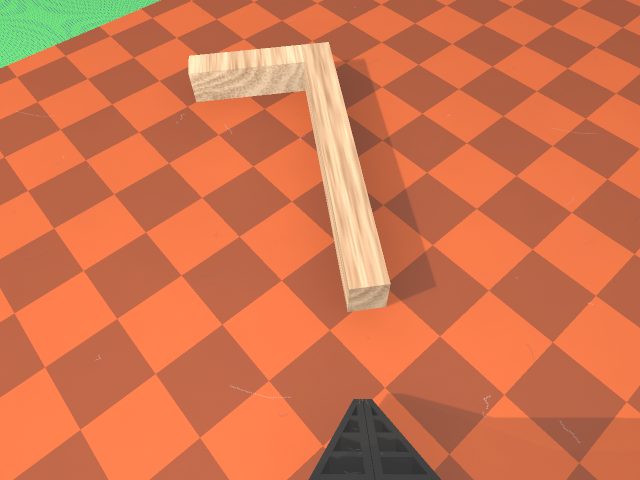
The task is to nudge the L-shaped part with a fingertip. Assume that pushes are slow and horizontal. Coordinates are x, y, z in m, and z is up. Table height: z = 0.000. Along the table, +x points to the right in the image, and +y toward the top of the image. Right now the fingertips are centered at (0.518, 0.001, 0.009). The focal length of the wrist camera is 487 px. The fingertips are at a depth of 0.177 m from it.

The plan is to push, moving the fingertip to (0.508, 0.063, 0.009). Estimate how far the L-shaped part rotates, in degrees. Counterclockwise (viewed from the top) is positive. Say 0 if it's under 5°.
0
